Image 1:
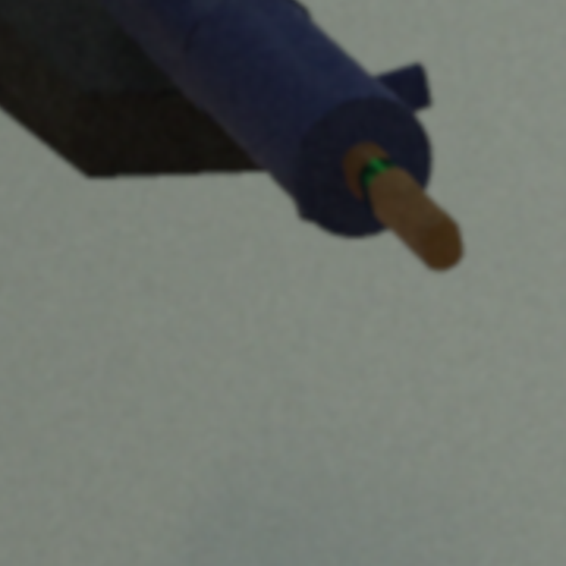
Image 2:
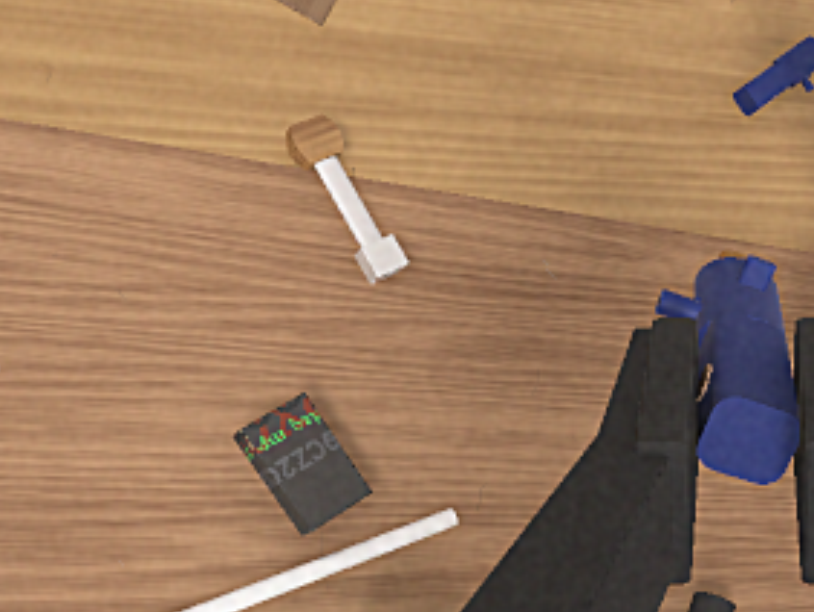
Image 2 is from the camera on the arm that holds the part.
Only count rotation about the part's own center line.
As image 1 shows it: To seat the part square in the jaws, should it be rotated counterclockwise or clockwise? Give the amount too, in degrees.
22° clockwise

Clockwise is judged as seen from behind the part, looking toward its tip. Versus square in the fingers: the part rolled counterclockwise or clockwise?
clockwise

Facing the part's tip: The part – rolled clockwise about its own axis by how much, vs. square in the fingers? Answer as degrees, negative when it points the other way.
-22
